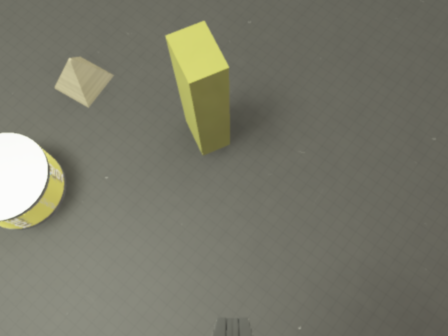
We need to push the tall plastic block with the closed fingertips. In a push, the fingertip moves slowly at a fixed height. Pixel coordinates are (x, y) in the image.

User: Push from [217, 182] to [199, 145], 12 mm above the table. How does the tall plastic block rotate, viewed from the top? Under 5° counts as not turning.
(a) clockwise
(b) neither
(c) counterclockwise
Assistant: a
